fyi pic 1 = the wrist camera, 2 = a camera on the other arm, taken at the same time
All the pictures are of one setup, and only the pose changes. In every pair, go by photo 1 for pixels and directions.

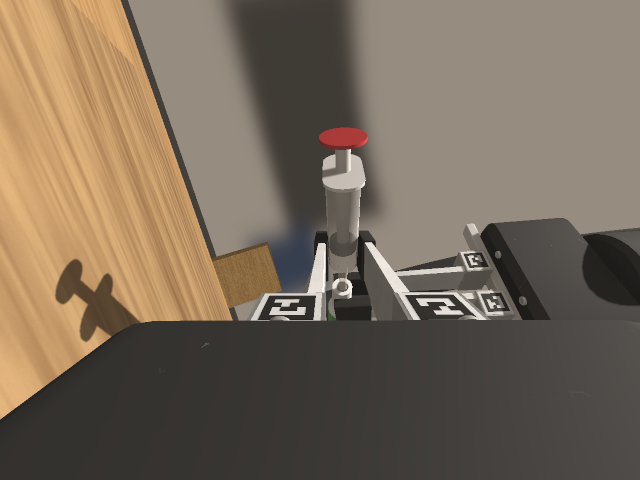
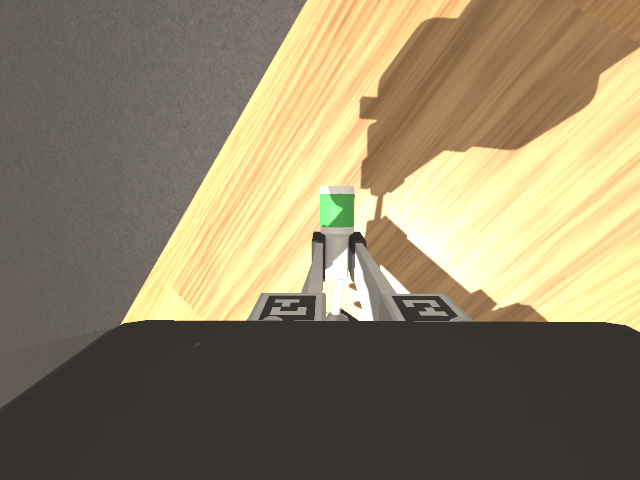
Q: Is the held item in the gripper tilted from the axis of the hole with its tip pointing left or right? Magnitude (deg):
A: Right, 2°
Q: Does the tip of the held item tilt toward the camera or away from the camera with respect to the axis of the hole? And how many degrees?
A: Toward, 7°
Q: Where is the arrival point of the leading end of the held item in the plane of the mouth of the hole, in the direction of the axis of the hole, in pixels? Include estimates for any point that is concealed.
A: [342, 289]

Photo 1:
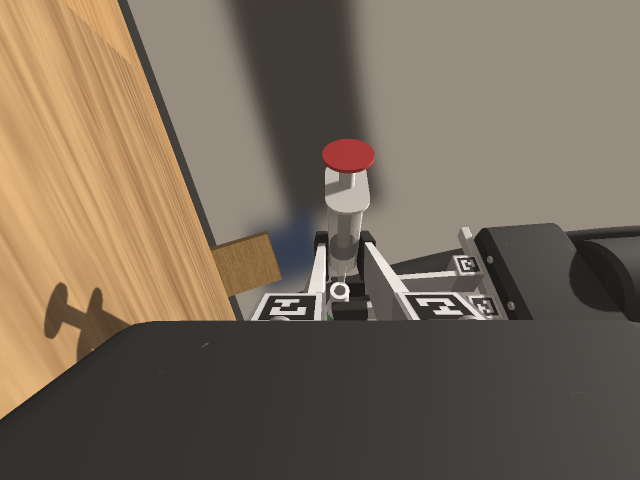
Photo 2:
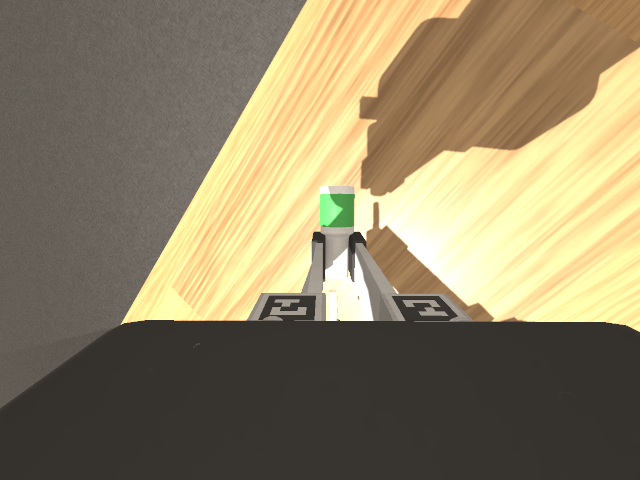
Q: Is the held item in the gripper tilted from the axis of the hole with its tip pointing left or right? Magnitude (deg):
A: 0°
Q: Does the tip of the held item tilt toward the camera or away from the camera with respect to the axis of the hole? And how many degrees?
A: Away, 1°
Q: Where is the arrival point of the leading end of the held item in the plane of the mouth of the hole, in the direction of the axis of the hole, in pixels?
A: [340, 287]
